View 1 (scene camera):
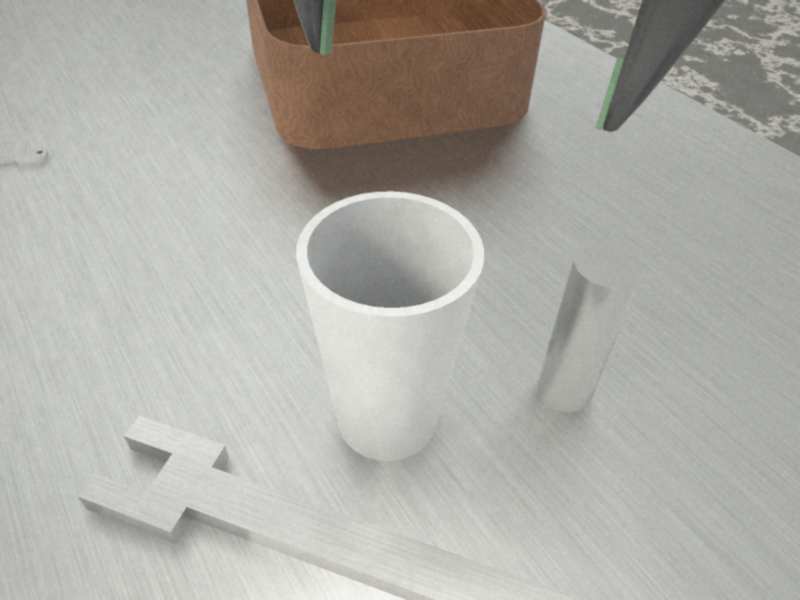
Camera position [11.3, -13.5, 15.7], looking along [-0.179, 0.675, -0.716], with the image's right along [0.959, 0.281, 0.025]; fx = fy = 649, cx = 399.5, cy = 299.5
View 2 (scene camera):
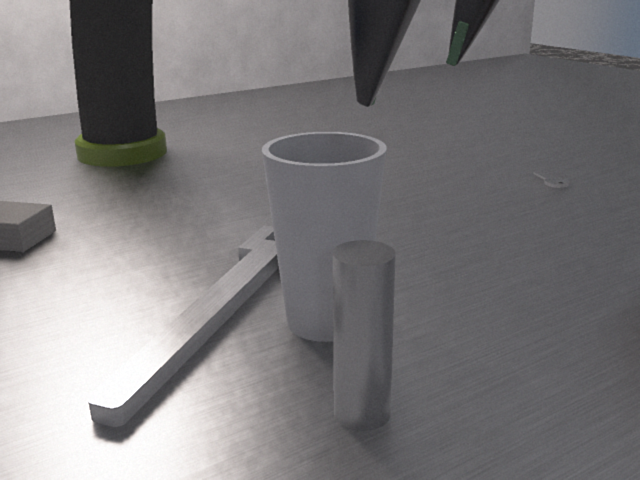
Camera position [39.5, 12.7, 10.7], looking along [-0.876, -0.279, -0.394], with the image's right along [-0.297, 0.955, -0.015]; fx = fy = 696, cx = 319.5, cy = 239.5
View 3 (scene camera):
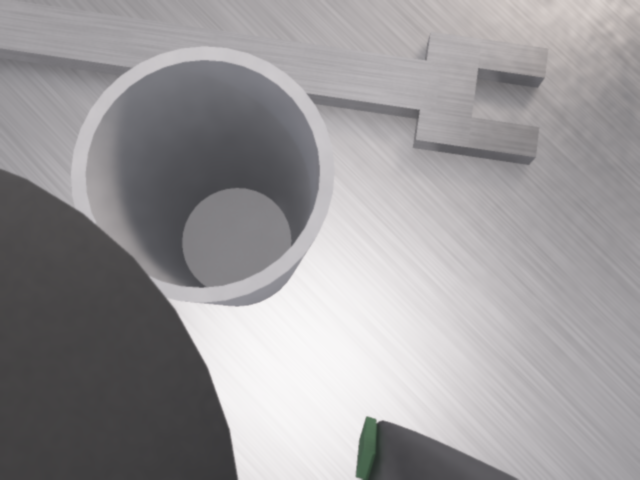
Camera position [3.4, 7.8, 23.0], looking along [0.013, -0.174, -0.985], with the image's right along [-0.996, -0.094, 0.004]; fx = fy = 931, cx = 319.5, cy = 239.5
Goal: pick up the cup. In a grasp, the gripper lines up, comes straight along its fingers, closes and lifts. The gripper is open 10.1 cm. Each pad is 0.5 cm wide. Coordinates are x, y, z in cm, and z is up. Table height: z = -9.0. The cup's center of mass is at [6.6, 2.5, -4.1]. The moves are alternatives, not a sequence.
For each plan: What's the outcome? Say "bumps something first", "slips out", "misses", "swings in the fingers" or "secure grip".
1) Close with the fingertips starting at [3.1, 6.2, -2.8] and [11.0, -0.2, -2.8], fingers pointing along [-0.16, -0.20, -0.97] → secure grip
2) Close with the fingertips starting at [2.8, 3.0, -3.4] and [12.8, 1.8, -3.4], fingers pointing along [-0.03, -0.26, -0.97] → secure grip
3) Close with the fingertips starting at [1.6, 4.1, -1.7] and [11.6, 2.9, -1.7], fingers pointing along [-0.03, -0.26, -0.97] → secure grip
